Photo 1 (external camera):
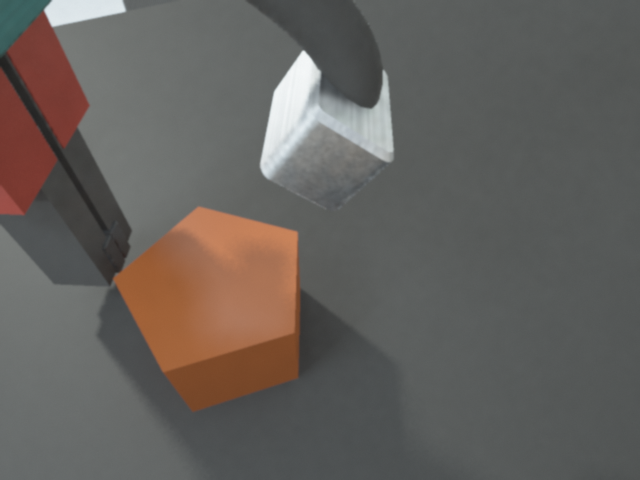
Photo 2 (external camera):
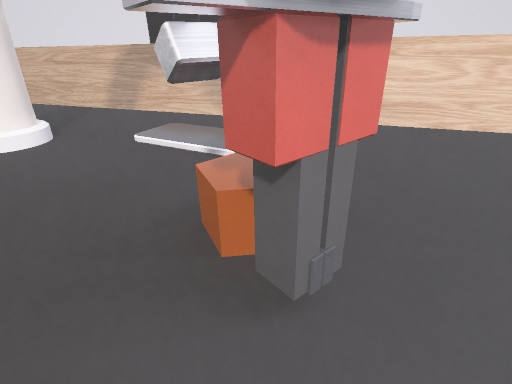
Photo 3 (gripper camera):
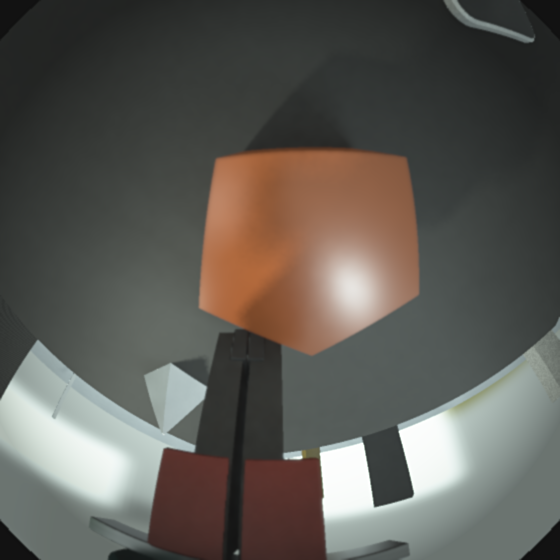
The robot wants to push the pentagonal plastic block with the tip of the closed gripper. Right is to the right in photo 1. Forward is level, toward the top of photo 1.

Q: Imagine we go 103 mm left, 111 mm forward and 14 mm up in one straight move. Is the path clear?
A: No
